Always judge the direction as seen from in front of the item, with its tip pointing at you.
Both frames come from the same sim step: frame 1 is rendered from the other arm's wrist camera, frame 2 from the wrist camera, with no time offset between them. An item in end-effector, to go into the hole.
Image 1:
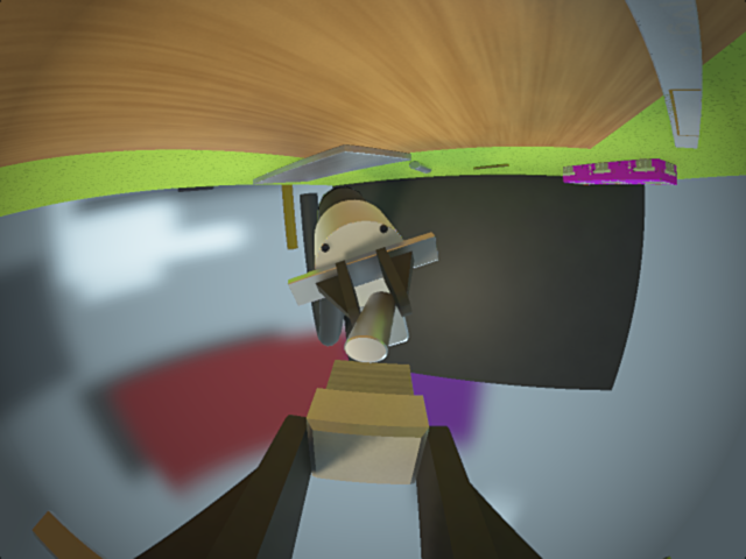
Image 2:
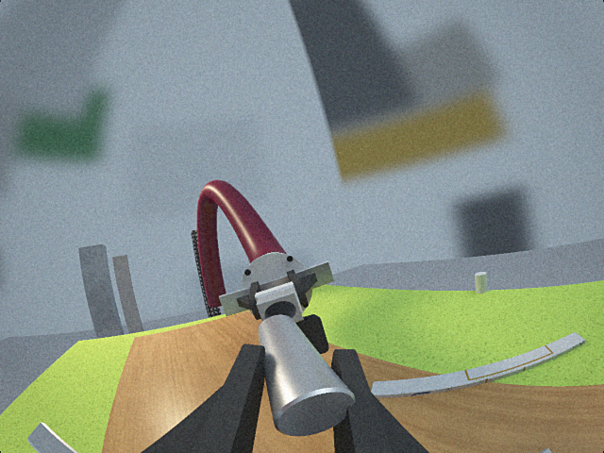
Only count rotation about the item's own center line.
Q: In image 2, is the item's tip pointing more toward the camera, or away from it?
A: away

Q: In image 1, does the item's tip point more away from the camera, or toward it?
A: toward

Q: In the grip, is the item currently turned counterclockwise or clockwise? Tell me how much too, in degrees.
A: clockwise, 20°
